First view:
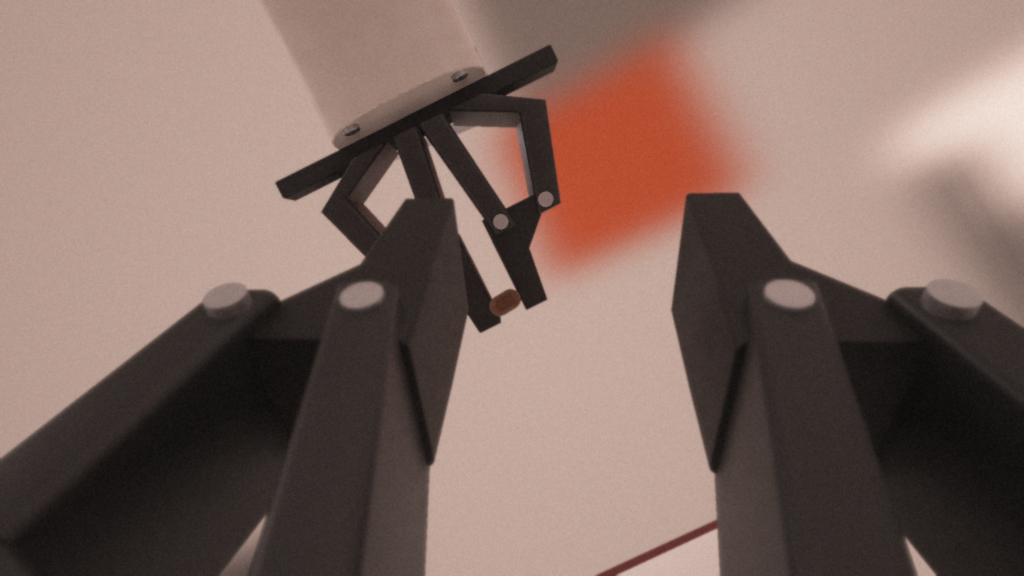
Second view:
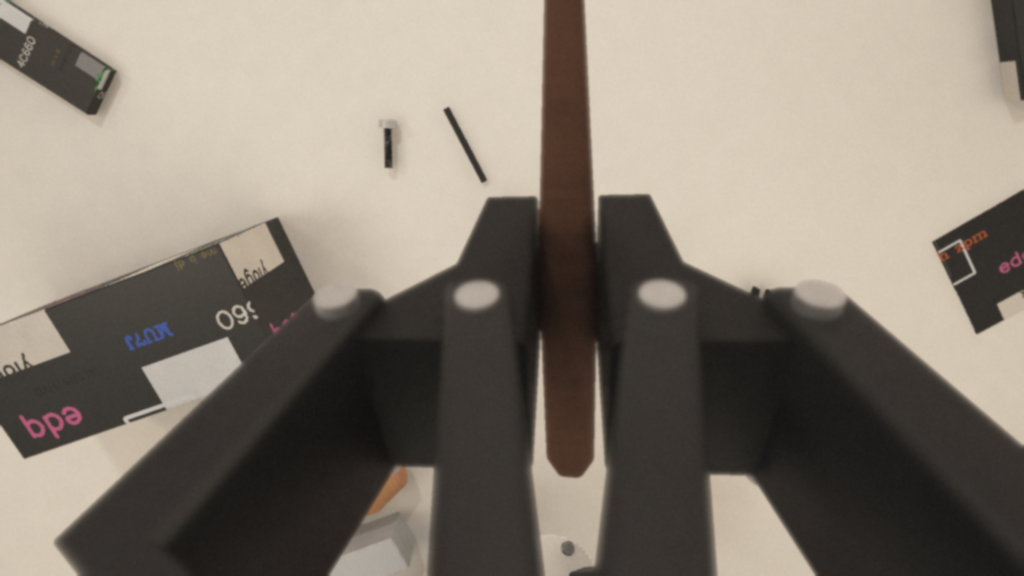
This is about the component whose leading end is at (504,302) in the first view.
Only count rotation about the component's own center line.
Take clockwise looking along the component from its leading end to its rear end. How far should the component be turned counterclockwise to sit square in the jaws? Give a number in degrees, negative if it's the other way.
-5

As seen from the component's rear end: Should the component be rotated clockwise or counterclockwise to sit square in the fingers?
counterclockwise
